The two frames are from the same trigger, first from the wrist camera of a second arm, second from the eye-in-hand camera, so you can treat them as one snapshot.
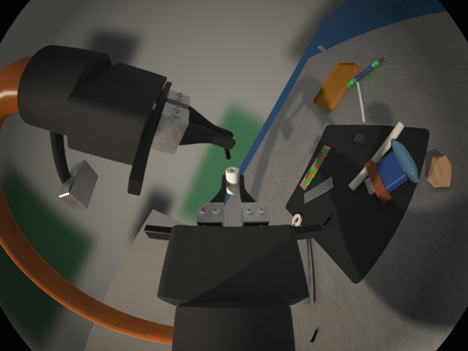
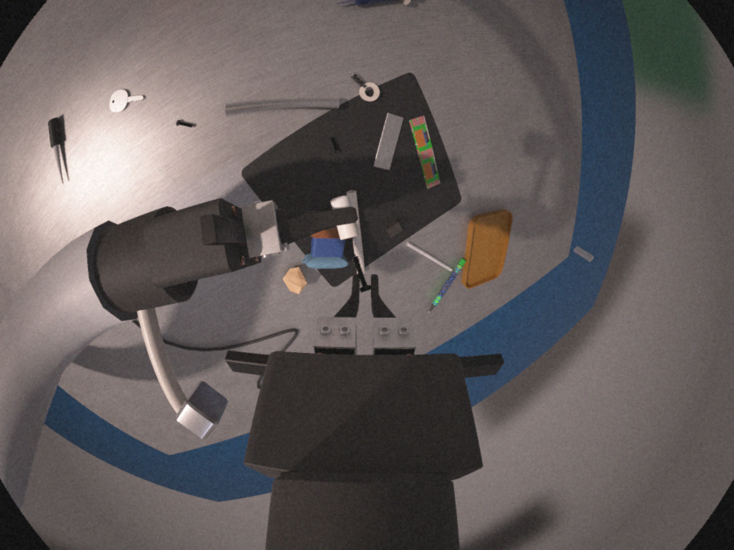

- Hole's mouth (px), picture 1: (232, 170)
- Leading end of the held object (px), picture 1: (228, 158)
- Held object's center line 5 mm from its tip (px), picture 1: (227, 153)
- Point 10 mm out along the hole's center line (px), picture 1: (232, 159)
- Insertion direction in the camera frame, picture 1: [0.02, 0.83, 0.55]
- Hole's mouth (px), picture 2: (350, 237)
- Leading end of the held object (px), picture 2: (355, 257)
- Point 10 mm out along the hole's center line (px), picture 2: (354, 254)
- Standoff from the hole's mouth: 11.6 mm
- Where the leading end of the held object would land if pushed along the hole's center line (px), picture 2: (349, 237)
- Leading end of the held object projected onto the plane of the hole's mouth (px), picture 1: (229, 170)

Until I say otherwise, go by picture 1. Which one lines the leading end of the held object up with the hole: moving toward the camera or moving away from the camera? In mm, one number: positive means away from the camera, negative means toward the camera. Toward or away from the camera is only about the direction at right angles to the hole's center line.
0.6

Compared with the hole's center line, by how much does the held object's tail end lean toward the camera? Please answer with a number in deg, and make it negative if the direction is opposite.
-3

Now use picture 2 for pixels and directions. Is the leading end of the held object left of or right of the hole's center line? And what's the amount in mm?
Left, 0.2 mm
